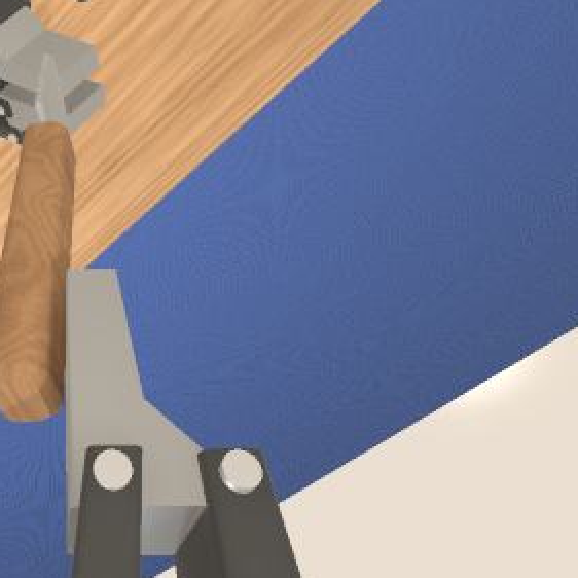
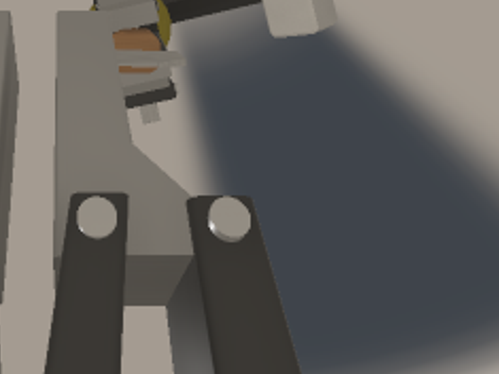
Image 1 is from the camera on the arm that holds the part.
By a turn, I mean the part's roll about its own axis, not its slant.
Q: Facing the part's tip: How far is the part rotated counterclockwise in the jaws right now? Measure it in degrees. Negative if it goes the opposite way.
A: -14
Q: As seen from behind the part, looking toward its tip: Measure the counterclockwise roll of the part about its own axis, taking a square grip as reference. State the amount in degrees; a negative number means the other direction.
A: 14
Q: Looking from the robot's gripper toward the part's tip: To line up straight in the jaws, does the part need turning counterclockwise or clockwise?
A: Clockwise
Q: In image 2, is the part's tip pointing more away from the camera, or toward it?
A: Toward
